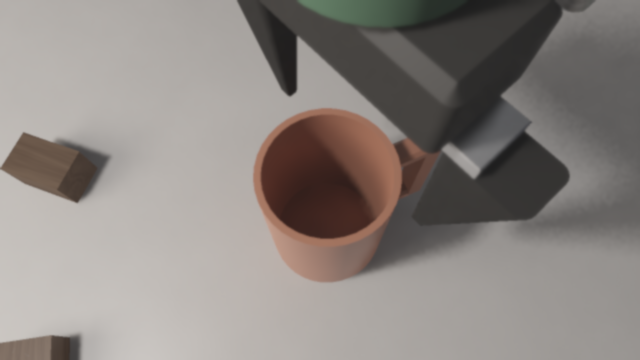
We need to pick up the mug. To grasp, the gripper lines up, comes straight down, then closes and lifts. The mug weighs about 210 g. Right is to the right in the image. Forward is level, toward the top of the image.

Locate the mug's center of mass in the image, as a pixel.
[337, 204]
